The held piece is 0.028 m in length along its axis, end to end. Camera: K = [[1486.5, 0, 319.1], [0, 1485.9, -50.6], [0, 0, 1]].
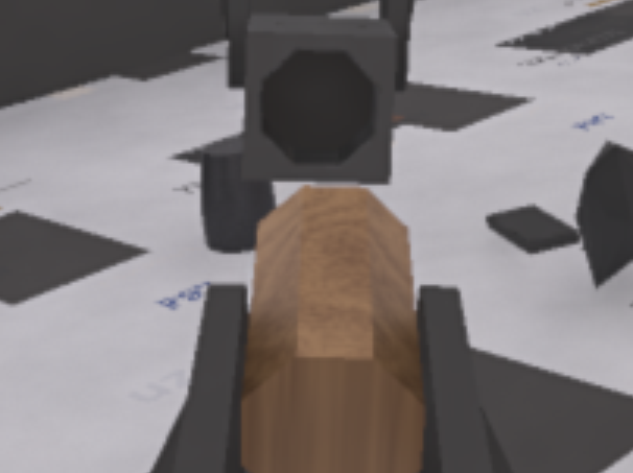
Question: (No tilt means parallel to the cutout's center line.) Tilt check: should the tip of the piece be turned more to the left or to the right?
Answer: left
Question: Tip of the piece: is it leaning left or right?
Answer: Right.
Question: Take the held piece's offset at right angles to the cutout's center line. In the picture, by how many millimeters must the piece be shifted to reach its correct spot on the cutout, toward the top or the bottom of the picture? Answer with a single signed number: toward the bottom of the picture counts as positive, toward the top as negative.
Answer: -3.8 mm
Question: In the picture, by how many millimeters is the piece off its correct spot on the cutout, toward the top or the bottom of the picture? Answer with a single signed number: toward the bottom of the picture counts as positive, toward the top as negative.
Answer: +3.8 mm
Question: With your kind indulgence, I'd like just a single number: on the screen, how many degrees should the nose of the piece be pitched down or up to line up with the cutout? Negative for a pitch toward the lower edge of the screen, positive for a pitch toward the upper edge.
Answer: -15°
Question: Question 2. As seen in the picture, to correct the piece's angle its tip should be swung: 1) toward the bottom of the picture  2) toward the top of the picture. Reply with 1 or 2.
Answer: 1
